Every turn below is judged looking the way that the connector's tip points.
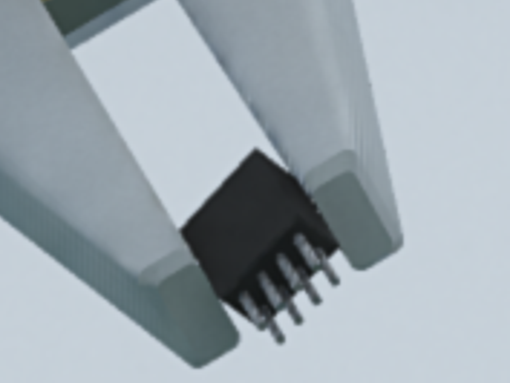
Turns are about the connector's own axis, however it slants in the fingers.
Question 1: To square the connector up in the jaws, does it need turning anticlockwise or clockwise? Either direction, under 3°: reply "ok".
anticlockwise
